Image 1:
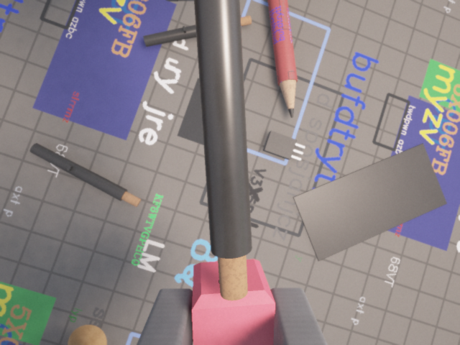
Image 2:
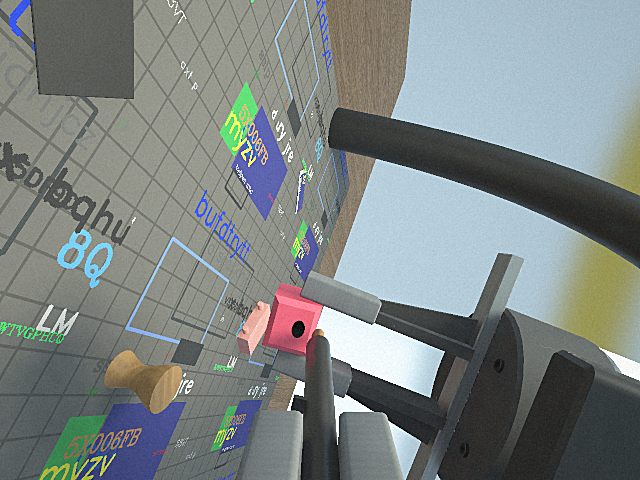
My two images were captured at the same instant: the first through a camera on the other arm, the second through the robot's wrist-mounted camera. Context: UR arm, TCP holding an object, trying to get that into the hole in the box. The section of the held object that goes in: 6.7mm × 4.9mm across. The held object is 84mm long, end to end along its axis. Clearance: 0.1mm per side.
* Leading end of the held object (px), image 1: [234, 293]
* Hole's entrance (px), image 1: [231, 280]
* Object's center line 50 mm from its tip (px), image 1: [221, 76]
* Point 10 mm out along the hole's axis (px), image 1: [231, 247]
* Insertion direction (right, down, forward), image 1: [0.00, 0.97, 0.25]
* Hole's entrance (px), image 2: [298, 329]
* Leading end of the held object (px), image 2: [317, 336]
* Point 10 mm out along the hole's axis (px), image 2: [297, 336]
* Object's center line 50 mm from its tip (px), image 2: [318, 402]
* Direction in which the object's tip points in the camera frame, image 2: [-0.01, -0.09, 1.00]
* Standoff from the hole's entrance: 2 mm
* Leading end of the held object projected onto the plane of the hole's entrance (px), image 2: [317, 334]
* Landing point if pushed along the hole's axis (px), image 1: [234, 301]

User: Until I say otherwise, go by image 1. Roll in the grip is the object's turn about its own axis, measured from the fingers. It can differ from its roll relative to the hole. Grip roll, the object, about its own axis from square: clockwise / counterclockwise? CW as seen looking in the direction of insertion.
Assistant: Clockwise

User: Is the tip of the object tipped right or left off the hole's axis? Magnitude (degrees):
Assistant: Right, 3 degrees

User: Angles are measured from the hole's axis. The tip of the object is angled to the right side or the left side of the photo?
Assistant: It is angled to the right side.

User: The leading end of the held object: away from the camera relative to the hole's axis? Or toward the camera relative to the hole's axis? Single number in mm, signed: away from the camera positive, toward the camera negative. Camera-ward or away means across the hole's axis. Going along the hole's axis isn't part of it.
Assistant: -8

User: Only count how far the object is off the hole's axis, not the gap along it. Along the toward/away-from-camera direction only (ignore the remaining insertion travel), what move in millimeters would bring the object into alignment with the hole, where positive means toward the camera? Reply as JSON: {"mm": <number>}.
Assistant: {"mm": -8}

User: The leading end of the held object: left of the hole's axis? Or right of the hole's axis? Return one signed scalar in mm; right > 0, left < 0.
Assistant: 1
